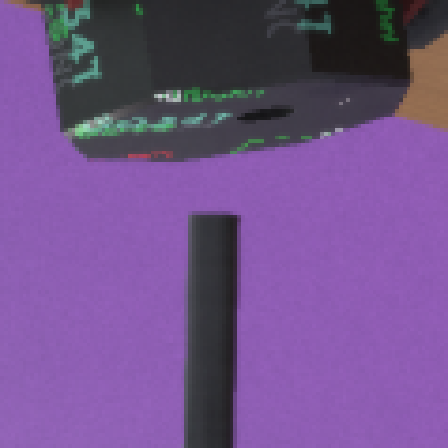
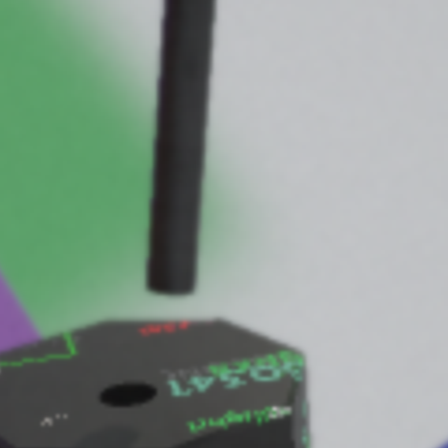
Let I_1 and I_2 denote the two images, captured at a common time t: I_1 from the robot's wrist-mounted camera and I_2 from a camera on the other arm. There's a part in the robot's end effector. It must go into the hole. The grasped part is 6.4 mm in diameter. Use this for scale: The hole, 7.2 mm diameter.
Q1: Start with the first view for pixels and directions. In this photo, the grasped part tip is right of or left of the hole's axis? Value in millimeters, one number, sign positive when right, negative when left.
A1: -8.1
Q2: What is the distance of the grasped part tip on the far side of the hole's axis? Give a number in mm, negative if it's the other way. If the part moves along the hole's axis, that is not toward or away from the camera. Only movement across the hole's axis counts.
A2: 1.1
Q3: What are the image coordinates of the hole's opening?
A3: (265, 114)
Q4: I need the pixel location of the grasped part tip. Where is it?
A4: (214, 215)
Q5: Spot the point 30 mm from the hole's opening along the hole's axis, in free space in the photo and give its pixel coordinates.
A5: (301, 357)
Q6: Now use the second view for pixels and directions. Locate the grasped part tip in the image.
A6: (170, 289)
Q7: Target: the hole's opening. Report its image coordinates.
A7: (127, 394)
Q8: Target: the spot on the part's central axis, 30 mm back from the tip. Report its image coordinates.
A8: (187, 42)
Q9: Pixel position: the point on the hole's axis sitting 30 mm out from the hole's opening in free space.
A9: (103, 153)
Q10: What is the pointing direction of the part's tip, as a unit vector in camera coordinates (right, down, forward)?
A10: [-0.07, 0.97, 0.22]
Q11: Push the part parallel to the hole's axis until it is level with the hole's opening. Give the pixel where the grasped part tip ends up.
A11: (178, 373)
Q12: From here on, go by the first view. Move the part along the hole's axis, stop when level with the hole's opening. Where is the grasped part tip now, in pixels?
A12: (201, 126)
